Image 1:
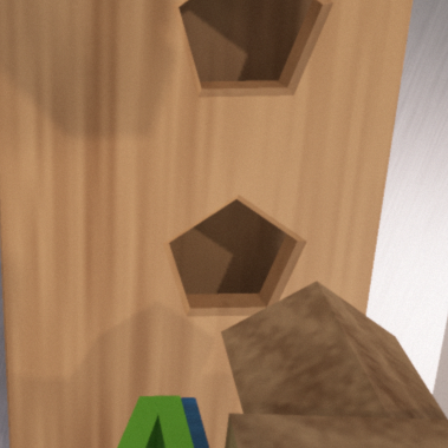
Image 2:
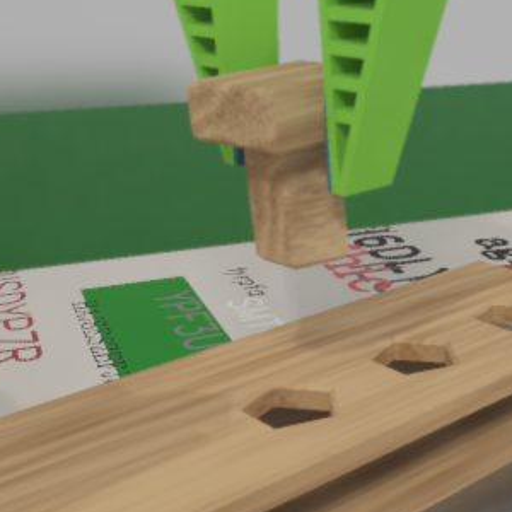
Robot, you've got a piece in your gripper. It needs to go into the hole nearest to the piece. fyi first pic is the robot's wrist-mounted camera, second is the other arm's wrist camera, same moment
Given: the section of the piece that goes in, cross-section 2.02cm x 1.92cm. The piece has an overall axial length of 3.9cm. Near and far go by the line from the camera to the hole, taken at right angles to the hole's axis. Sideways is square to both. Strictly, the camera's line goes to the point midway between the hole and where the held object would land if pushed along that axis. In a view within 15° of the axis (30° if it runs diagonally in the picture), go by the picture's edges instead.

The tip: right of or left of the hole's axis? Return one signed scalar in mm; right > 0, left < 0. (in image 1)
2.7

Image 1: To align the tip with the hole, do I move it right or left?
left

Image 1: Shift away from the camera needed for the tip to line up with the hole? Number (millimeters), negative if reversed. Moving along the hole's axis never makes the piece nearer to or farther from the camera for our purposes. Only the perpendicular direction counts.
4.7

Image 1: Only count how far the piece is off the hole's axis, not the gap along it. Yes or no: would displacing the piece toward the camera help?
No

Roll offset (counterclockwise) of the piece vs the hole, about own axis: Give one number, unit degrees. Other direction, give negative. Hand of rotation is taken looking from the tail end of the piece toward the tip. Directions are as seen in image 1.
-1

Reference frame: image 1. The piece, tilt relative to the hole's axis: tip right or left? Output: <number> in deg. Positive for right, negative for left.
4

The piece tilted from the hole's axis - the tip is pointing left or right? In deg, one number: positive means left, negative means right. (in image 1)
-4

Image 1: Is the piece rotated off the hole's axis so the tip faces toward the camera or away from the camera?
toward
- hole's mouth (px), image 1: (233, 263)
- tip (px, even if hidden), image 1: (301, 350)
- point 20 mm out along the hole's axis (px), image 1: (266, 330)
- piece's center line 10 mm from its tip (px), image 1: (326, 409)
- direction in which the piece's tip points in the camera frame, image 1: [0.04, -0.40, 0.91]
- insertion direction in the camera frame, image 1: [0.00, -0.34, 0.94]
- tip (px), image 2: (307, 255)
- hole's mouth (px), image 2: (290, 403)
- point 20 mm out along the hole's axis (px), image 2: (288, 317)
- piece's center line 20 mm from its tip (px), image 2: (297, 164)
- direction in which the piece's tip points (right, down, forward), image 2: [0.07, 0.95, 0.29]
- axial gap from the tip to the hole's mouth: 32.9 mm
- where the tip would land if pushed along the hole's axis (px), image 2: (310, 395)
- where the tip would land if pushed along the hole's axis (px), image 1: (236, 233)

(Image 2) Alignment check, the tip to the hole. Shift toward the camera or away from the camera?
toward
